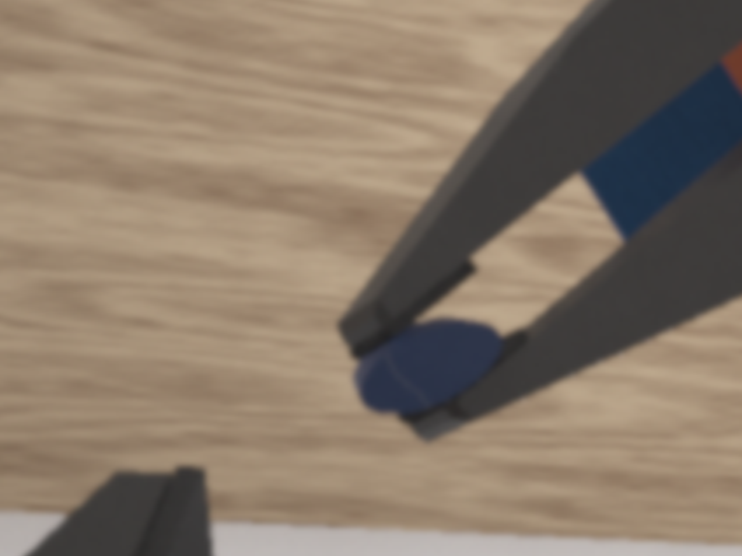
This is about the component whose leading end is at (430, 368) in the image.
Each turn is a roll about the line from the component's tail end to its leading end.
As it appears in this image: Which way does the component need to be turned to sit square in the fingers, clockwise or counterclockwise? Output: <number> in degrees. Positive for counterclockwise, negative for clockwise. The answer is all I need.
12
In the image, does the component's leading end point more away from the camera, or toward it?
Toward
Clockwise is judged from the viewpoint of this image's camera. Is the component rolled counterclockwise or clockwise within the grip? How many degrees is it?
Clockwise, 12°
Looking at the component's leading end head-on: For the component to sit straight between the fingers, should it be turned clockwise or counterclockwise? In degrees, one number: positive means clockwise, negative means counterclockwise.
-12
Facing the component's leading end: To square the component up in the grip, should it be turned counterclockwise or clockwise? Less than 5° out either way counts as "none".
Counterclockwise
